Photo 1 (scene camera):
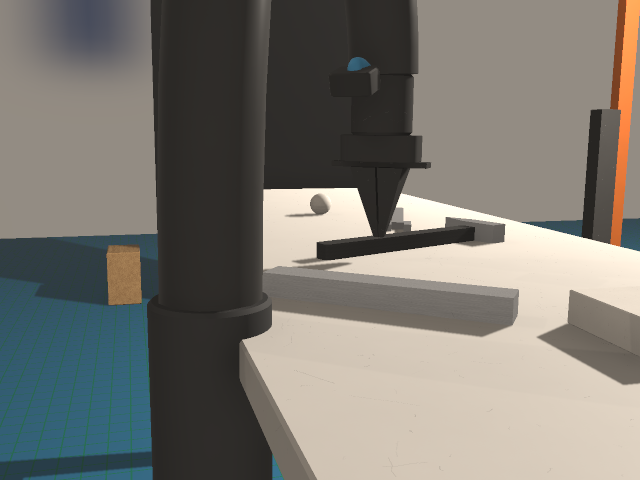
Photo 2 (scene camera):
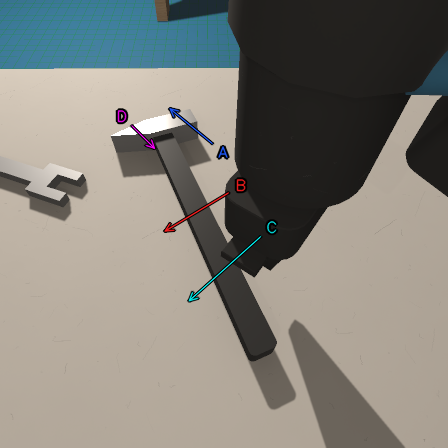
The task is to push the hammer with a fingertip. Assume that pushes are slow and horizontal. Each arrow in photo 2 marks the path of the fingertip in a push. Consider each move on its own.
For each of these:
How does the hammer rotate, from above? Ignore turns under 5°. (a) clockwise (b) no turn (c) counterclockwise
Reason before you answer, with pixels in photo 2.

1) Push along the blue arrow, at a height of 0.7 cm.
Center of mass: [168, 143]
Path: [212, 143] to [170, 108]
Looking along the push, its line passes 4.0 cm right of the center of mass.
Pushing on the right turns it counterclockwise.
Answer: c

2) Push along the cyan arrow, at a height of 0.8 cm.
Center of mass: [168, 143]
Path: [260, 236] to [189, 300]
Looking along the push, its line passes 14.9 cm left of the center of mass.
Pushing on the left turns it clockwise.
Answer: a

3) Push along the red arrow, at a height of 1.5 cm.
Center of mass: [168, 143]
Path: [228, 192] to [165, 230]
Looking along the push, its line passes 9.7 cm left of the center of mass.
Pushing on the left turns it clockwise.
Answer: a
